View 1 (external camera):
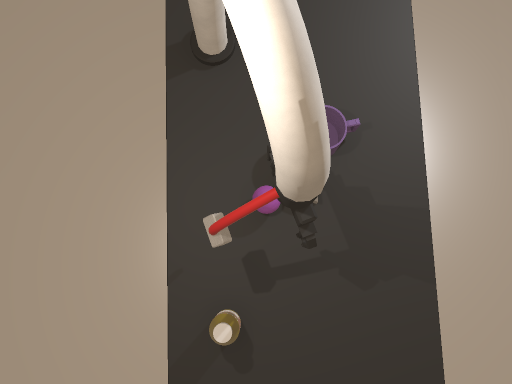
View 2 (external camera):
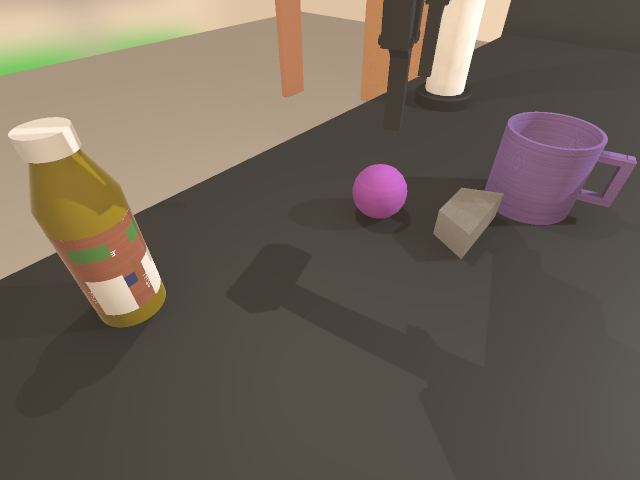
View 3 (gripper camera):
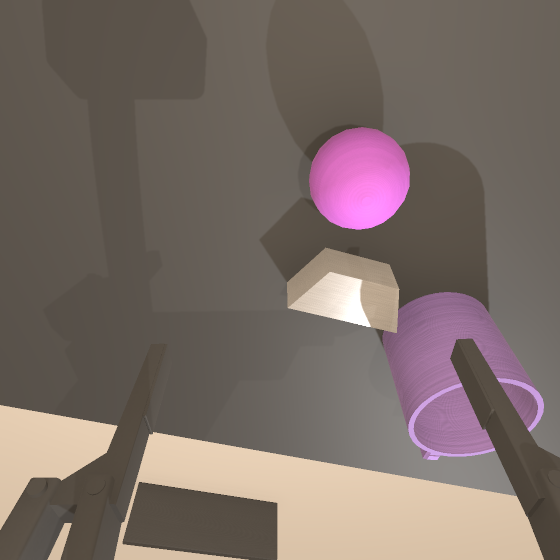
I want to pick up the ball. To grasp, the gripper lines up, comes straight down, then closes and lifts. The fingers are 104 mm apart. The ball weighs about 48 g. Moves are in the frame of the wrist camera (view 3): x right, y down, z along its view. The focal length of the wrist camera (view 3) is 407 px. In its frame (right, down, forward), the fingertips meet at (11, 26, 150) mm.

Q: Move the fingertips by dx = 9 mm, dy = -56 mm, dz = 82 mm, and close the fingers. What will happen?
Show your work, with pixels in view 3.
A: Open fingertips: (224, 229) and (407, 226)
Their height above the table: 33 mm
Way in: clear.
The fingers overlap it by 11 mm from their tips.
They only catch its edge, so the first finger pushes it aside.
Answer: A finger catches its edge, and pushes it aside.
